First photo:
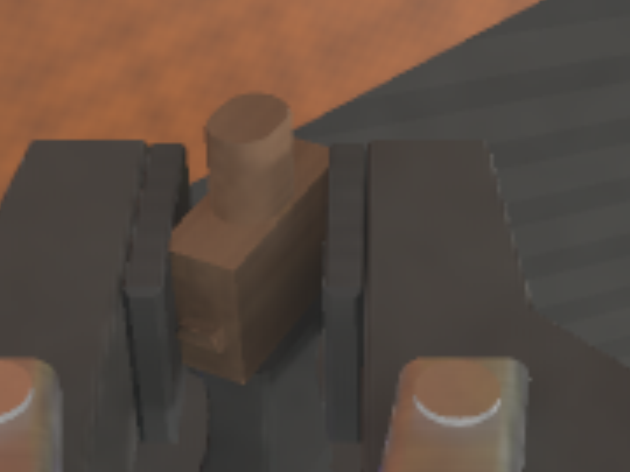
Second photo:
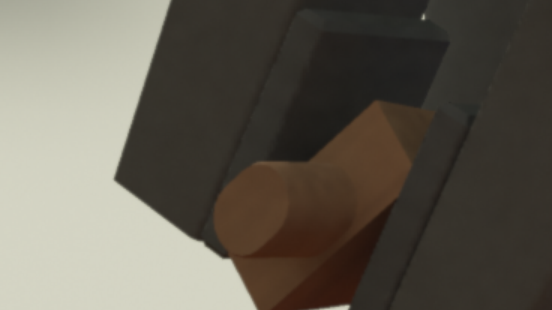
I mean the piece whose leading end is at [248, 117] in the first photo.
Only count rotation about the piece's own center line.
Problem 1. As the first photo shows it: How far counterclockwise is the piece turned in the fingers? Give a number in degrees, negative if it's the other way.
-25.9

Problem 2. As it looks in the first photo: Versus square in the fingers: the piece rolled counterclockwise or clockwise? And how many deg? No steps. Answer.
clockwise, 25.9°

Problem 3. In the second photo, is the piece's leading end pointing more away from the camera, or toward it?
toward

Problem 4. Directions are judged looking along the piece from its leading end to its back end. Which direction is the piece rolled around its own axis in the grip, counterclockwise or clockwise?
clockwise
